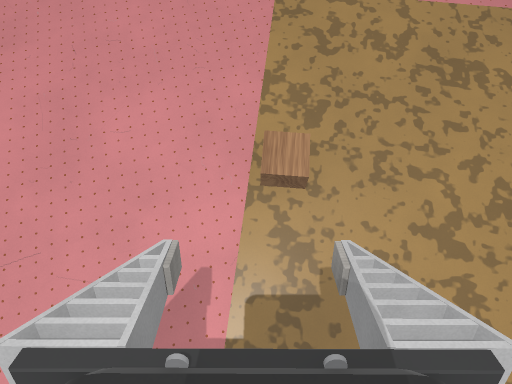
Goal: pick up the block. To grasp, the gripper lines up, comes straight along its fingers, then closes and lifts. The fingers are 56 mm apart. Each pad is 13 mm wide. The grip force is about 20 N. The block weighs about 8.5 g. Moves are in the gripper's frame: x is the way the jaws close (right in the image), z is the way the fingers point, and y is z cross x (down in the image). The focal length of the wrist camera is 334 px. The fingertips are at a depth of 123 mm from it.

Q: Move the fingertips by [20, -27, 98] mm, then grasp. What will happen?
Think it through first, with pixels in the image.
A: Open fingertips: [242, 113] and [337, 113]
Their height above the table: 27 mm
Way in: clear.
Between the pads: nothing. They close 6 mm to the side of it.
Answer: The fingers miss it, and close on air.
